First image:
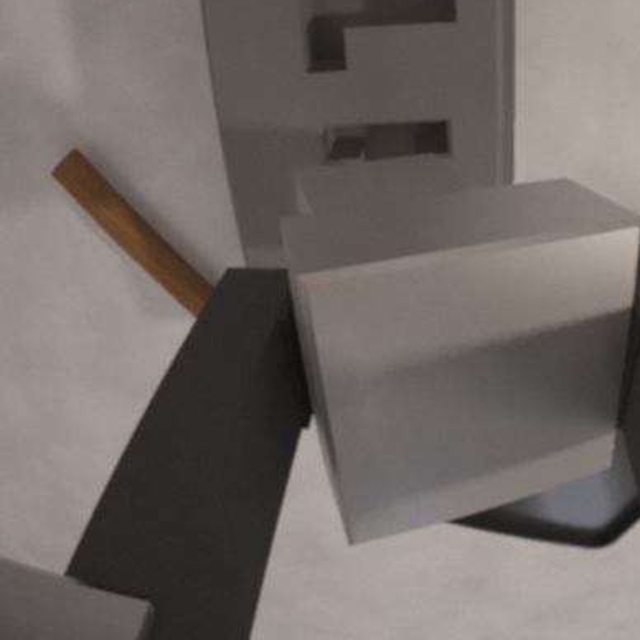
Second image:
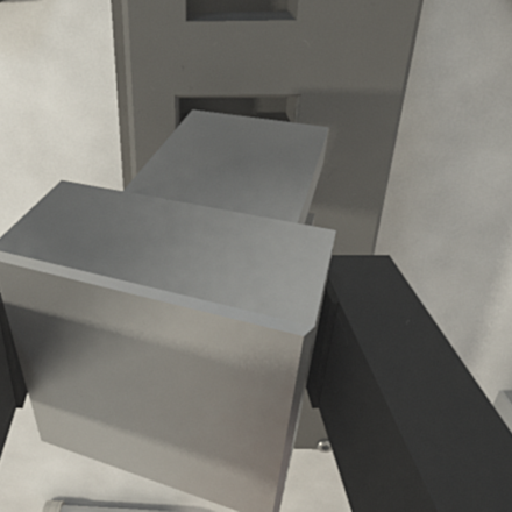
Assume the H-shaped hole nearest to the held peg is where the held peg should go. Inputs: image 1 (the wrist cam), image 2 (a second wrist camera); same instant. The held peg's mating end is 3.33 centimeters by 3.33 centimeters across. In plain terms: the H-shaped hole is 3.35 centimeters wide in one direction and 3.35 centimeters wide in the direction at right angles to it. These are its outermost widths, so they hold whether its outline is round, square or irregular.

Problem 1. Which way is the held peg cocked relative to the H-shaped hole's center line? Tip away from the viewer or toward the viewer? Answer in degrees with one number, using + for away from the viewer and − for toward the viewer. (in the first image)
10

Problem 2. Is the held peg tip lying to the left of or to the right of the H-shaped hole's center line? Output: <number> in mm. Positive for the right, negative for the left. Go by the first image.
-3.1

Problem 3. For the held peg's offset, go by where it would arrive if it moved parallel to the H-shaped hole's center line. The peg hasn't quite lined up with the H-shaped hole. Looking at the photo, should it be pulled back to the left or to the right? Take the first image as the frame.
It should be pulled back to the right.

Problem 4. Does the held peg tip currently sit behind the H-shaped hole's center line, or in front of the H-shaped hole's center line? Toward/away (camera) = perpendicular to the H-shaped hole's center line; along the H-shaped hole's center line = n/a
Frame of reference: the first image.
Behind

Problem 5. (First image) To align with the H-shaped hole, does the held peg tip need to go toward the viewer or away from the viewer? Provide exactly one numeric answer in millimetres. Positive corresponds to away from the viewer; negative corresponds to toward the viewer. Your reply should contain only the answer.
-2.9

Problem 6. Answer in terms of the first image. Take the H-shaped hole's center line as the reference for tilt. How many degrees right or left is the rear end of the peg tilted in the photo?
16° right.
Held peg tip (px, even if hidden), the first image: [369, 226]
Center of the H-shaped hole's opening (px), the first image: [388, 182]
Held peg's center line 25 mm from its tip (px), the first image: [396, 266]
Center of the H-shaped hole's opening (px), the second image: [235, 154]
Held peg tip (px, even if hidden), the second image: [254, 176]
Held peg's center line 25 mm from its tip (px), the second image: [227, 229]
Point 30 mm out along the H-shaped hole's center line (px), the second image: [241, 197]
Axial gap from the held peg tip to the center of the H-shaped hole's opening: 22.0 mm
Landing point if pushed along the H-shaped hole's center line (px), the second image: [248, 147]
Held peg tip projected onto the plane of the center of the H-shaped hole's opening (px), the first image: [375, 190]
